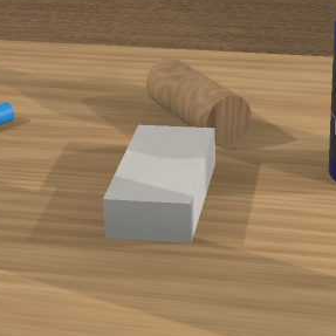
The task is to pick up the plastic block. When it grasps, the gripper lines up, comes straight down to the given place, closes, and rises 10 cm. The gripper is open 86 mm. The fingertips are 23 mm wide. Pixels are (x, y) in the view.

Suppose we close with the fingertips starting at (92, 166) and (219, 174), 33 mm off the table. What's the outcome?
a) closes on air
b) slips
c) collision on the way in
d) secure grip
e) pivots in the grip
a
